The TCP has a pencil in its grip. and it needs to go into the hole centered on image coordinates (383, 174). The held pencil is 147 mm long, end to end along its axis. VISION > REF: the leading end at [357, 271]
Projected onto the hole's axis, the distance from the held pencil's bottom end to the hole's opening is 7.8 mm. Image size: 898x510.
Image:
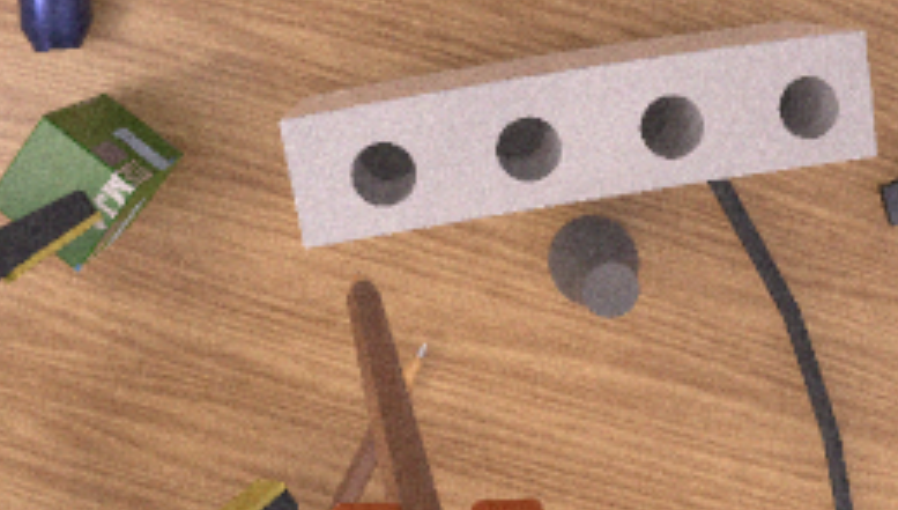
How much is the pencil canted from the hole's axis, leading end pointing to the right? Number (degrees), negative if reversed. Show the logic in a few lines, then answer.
Leading end at [357, 271]
50 mm back along its center line: [376, 352]
If it were straight, that would be at [342, 338]
The difference has a component of 33.8 px to the right
At about 5.51 px/mm, that's 33.8 / 5.51 = 6.1 mm
Its tail end leans asin(6.1 / 50) = 7° that way, so its leading end points to the left
Answer: -7

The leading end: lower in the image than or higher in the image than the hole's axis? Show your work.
Leading end at [357, 271], hole at [383, 174]
Gap along the axis ≈ 7.8 mm
Pushed straight in, it lands at [359, 263]
Its miss has a component of 88.7 px toward the bottom of the picture
Scale that way ≈ 4.32 px/mm
Offset = 88.7 / 4.32 = 20.5 mm
Answer: lower

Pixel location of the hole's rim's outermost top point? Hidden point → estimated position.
[383, 142]

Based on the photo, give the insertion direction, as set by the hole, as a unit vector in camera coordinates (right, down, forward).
[0.00, -0.32, 0.95]

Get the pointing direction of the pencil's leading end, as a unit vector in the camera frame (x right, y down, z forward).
[-0.12, -0.37, 0.92]

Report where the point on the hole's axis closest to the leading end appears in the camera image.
[382, 180]
